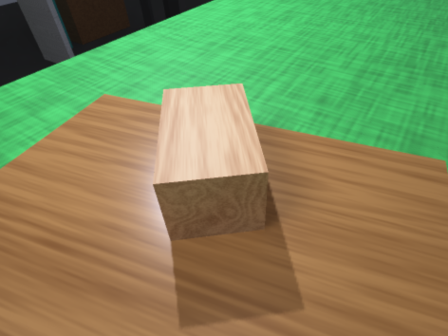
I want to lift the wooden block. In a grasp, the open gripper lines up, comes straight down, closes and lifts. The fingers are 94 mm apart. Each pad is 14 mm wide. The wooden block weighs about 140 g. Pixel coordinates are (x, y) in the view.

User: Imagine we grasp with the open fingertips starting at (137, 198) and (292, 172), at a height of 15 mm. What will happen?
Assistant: It's held firmly, and lifts cleanly.
